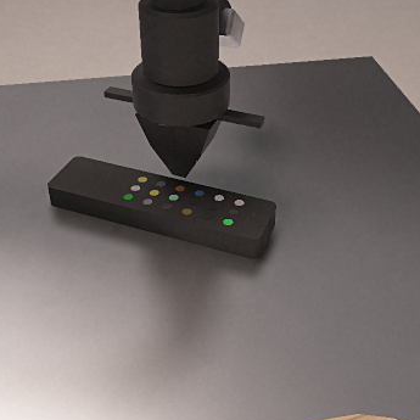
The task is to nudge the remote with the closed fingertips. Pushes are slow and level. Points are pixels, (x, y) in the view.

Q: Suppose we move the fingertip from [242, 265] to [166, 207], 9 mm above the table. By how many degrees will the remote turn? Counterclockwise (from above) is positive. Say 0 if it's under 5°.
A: 15
